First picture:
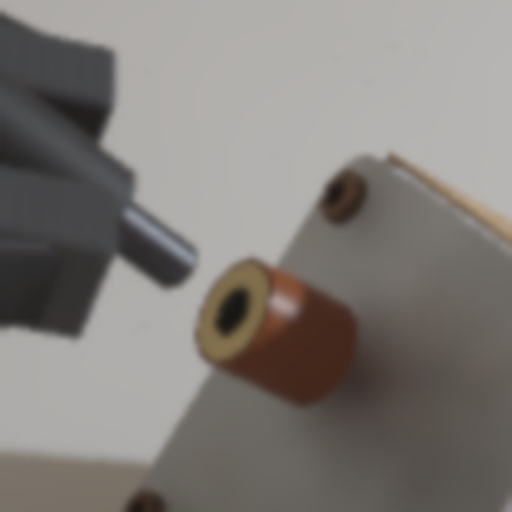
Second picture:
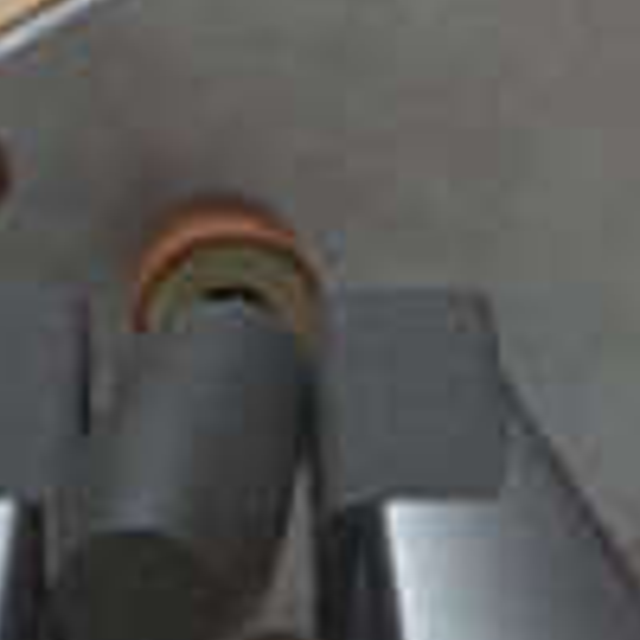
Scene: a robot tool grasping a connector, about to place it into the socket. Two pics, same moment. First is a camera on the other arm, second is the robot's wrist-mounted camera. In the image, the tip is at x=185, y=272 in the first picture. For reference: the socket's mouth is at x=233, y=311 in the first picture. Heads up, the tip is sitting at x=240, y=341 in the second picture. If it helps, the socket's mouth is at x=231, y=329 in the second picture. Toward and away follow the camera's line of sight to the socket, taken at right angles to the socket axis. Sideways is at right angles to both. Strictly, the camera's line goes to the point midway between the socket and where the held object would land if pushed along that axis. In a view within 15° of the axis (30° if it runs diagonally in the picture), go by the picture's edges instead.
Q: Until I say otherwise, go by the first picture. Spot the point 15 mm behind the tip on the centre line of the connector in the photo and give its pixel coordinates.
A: x=72, y=190
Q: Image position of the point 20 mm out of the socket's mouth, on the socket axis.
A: x=81, y=236
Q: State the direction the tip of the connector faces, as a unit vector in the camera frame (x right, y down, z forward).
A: [0.76, 0.49, 0.42]
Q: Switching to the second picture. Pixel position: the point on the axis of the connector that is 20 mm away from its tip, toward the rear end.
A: x=201, y=443
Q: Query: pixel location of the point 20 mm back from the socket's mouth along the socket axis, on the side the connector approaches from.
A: x=268, y=435
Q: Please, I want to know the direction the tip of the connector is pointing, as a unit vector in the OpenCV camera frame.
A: [0.11, -0.27, 0.96]
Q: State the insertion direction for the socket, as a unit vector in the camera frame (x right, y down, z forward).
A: [-0.08, -0.31, 0.95]
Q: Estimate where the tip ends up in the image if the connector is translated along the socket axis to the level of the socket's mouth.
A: x=227, y=305
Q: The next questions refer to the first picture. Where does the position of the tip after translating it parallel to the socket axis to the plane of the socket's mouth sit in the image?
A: x=243, y=301
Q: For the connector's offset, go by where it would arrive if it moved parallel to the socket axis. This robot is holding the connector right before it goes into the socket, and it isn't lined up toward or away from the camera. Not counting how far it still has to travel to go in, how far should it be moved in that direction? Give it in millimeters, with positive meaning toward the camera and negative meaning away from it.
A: -1 mm
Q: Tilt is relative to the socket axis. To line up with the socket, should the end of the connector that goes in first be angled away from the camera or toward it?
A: away
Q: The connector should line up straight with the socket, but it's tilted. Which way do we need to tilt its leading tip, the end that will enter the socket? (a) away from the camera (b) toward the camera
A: a
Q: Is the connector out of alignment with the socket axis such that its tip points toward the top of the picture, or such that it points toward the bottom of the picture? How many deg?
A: 9 degrees down
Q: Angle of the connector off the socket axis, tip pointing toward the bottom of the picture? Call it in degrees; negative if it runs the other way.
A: +9
